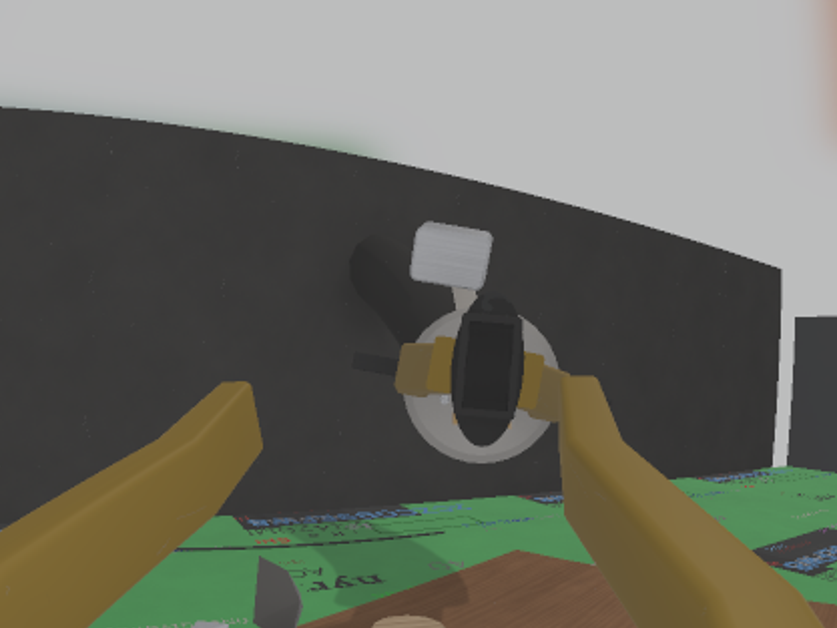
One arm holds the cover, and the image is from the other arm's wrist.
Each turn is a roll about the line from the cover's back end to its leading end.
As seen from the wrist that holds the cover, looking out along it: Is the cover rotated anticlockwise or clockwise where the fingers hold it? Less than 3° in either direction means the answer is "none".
Clockwise
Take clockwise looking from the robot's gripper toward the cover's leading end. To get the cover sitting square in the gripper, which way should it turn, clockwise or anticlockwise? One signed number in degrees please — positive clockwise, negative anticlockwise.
-6
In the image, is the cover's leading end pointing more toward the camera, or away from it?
Toward
